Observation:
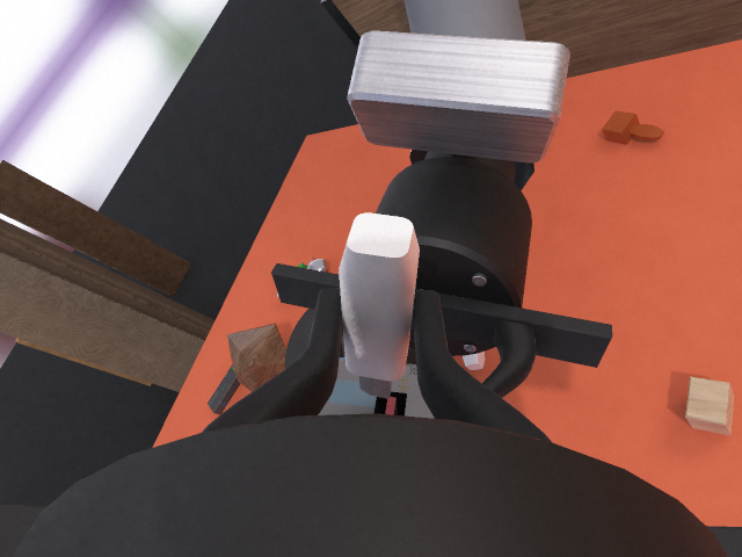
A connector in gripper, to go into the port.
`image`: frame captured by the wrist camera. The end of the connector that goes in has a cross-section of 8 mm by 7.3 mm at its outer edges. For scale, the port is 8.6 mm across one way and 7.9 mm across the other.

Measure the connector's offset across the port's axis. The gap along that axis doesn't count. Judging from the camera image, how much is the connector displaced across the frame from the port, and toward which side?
2.5 mm toward the left
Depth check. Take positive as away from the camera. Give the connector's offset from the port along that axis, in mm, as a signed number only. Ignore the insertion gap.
+1.0
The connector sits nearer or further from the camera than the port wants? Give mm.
Further, 1.0 mm.
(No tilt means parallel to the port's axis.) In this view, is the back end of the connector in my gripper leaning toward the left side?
No
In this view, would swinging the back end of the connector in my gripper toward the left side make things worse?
No
